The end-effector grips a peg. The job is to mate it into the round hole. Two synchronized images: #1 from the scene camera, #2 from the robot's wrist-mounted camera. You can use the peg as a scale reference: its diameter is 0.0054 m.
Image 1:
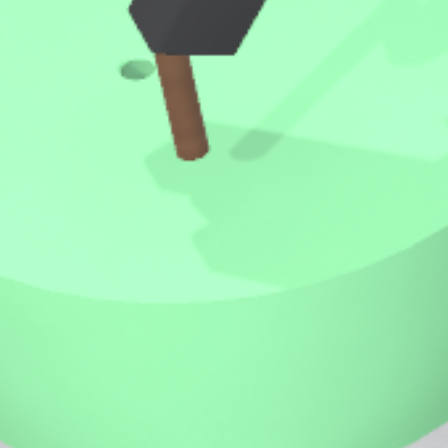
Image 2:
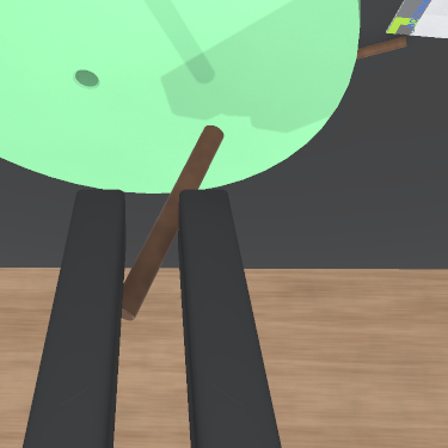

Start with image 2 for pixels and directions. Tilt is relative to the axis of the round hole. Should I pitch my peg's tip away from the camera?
Yes.
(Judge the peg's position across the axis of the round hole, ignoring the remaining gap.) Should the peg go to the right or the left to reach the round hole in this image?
The left
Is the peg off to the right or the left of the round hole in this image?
The right
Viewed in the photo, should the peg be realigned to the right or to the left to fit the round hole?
Left
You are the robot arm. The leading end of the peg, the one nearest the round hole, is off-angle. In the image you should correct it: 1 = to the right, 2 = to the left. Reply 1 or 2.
2
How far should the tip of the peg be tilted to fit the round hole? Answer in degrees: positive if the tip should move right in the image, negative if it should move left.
-13°
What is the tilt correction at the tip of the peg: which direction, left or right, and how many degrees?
Left, 13°
